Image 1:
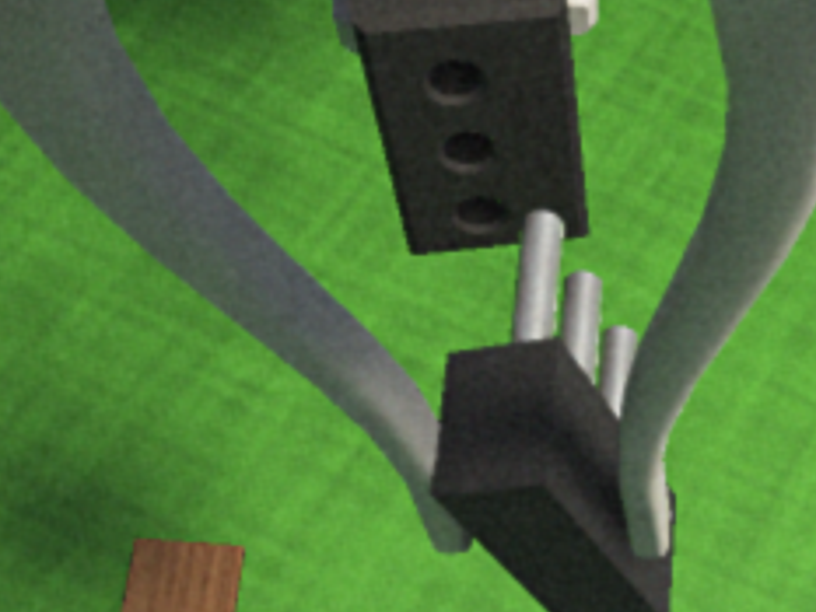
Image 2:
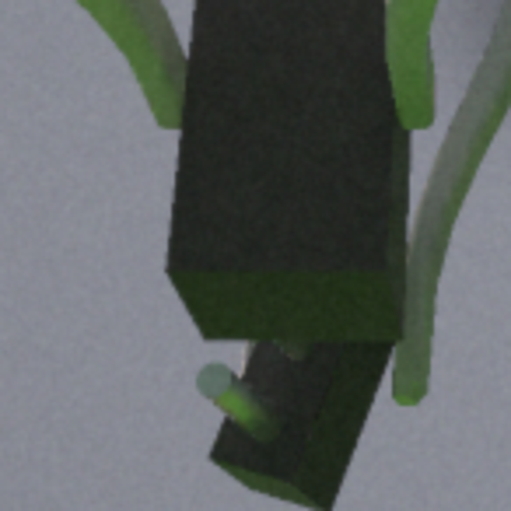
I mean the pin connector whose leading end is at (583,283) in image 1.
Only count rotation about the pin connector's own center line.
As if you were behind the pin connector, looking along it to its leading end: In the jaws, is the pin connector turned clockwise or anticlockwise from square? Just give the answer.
anticlockwise
